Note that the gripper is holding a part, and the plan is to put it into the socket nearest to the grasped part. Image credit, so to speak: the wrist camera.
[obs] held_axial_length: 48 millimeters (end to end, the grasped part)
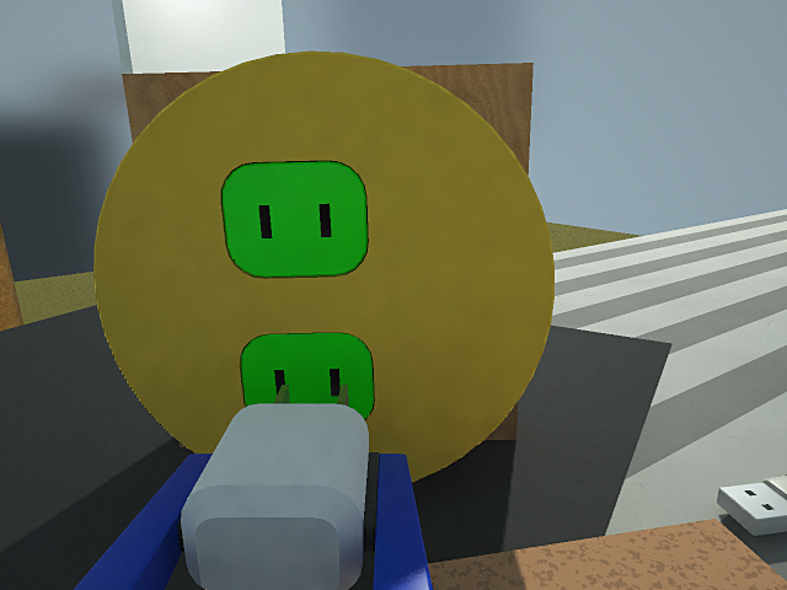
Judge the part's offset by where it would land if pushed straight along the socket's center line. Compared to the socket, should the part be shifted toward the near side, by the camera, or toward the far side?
Toward the far side, 1.5 mm.
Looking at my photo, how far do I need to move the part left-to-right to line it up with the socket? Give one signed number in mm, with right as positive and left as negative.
-2.7 mm
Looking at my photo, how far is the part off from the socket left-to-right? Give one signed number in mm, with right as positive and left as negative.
+2.7 mm
